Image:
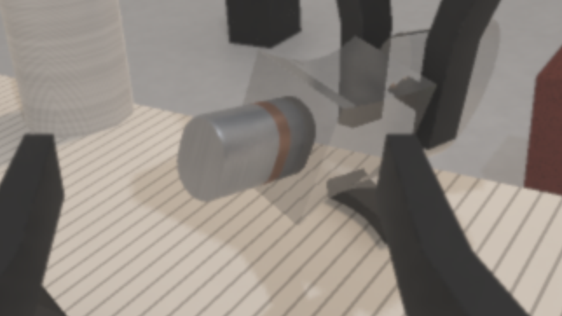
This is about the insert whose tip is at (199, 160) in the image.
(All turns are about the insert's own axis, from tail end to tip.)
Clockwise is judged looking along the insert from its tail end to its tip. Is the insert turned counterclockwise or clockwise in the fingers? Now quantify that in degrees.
counterclockwise, 17 deg
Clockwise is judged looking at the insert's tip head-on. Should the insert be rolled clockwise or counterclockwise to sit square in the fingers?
counterclockwise
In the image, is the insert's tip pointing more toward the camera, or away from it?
toward
